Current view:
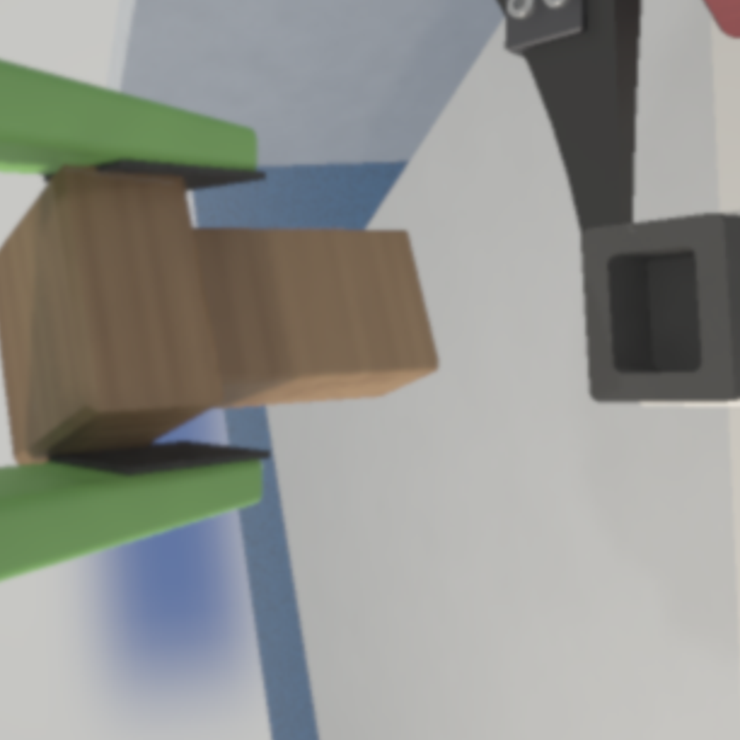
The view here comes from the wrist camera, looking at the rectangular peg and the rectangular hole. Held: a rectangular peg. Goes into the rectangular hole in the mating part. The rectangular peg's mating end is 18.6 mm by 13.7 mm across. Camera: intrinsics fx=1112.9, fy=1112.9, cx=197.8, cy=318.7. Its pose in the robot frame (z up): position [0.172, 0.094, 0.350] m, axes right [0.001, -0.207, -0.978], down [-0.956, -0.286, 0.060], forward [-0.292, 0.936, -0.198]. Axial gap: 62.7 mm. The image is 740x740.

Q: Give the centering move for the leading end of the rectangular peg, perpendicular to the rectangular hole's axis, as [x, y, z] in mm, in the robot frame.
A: [0.1, -0.8, -0.4]

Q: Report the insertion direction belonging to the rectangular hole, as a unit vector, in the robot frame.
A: [-0.17, 0.43, -0.89]

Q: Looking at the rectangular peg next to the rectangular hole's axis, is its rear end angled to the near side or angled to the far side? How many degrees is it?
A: 11 degrees to the far side

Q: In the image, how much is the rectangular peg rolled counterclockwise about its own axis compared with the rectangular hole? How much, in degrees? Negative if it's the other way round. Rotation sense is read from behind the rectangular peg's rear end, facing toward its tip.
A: 16

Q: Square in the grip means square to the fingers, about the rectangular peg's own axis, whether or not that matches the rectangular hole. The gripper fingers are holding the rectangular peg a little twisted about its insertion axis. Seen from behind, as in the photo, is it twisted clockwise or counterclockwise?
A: Counterclockwise

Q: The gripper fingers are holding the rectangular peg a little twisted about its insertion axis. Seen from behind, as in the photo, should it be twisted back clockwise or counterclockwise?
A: Clockwise

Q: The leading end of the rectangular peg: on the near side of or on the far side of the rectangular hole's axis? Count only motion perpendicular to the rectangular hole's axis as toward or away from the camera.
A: Far side

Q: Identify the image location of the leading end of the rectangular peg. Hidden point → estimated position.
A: [391, 314]

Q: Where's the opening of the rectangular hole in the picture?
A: [653, 311]

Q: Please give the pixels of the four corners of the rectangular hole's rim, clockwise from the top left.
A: [606, 254], [694, 244], [702, 372], [613, 373]

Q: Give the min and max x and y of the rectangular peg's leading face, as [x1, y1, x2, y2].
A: [347, 227, 441, 398]

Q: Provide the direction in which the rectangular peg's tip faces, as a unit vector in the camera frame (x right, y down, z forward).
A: [0.89, -0.03, 0.46]

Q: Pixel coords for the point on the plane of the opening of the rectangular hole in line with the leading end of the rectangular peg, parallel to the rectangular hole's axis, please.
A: [647, 310]
